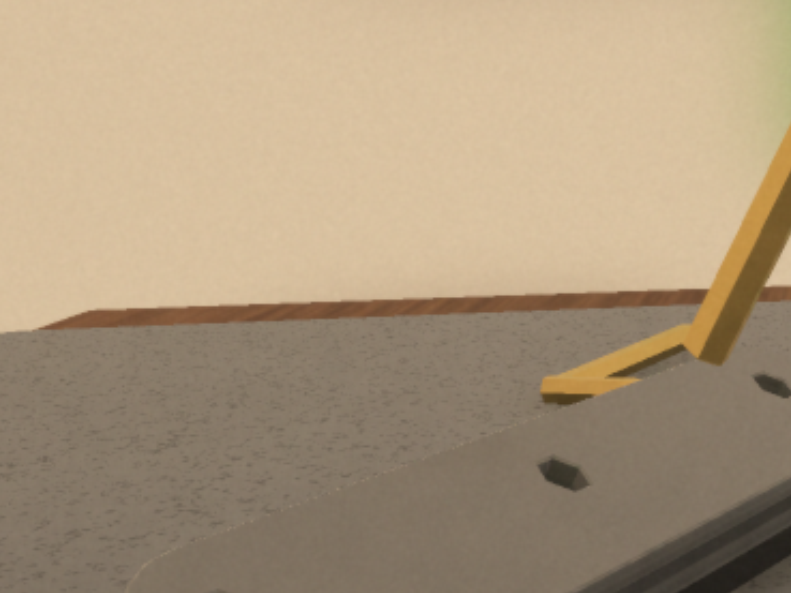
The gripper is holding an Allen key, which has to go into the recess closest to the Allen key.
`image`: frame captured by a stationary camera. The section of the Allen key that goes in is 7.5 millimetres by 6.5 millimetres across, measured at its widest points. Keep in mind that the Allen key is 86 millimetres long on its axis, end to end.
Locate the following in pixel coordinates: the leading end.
[704, 353]
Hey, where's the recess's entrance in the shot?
[564, 473]
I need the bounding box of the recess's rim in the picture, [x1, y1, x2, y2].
[539, 457, 589, 489]
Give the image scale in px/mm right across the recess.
6.8
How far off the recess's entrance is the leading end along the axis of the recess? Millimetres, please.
23.8 mm
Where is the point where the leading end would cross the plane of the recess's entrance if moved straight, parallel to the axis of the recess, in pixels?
[644, 484]
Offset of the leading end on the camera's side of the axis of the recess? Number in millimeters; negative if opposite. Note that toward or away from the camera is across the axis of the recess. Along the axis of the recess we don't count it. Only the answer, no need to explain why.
-7.0
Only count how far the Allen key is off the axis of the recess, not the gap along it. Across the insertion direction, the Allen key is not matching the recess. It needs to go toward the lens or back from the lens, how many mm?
Toward the lens, 7.0 mm.
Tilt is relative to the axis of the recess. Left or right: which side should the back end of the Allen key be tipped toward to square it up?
Left
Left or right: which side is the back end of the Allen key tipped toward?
Right
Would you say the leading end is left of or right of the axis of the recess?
right
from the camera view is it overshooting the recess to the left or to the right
to the right
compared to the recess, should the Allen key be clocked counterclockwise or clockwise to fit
clockwise
